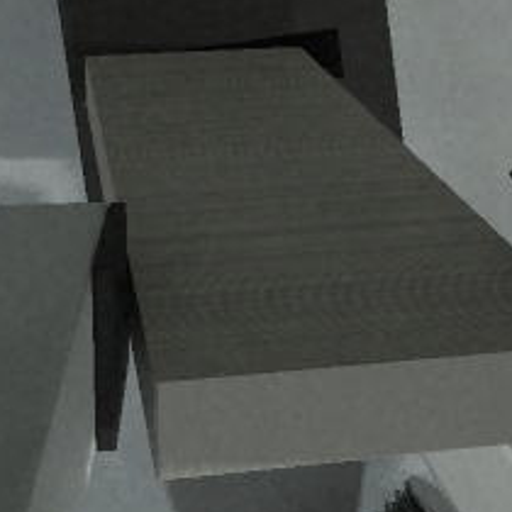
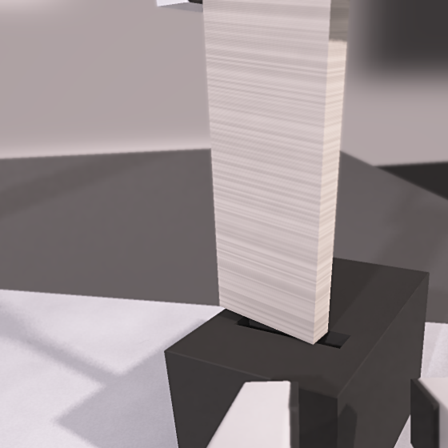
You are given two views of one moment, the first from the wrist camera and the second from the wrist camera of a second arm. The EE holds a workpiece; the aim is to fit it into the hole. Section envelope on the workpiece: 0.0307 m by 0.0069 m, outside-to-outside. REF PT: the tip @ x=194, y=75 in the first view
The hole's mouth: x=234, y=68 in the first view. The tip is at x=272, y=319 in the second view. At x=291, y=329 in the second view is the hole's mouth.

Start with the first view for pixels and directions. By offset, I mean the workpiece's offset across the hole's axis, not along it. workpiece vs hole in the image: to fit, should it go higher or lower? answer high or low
high

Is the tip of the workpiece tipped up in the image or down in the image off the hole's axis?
Up

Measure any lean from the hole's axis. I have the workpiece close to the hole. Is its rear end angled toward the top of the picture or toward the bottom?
Bottom

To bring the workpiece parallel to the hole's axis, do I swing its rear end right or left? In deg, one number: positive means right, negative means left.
-6

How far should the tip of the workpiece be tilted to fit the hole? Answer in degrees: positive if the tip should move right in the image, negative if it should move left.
+6°

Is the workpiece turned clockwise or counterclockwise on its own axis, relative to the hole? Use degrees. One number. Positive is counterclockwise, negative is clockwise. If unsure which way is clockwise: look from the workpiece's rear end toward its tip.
-7

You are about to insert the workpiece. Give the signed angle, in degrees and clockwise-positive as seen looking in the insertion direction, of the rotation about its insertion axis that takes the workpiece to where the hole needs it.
-7°

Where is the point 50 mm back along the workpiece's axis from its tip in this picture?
x=258, y=184

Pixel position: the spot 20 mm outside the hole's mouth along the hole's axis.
x=244, y=94

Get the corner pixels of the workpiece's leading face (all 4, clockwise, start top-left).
x=85, y=55, x=300, y=46, x=300, y=93, x=86, y=104

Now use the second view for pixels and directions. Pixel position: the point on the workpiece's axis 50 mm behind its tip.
x=272, y=127

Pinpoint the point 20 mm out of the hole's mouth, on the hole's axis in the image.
x=288, y=258

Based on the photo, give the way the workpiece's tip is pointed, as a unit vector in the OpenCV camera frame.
[-0.05, 0.87, 0.49]

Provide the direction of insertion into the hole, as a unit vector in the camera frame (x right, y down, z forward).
[0.01, 0.92, 0.40]

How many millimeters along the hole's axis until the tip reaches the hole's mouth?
2 mm

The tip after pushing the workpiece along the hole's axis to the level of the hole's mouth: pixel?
x=272, y=325

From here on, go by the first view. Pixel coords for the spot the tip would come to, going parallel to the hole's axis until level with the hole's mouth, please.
x=194, y=72

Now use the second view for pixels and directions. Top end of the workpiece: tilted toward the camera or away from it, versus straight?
Toward

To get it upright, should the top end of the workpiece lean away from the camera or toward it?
away

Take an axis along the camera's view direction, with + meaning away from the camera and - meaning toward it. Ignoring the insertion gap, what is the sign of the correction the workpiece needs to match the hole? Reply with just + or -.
-
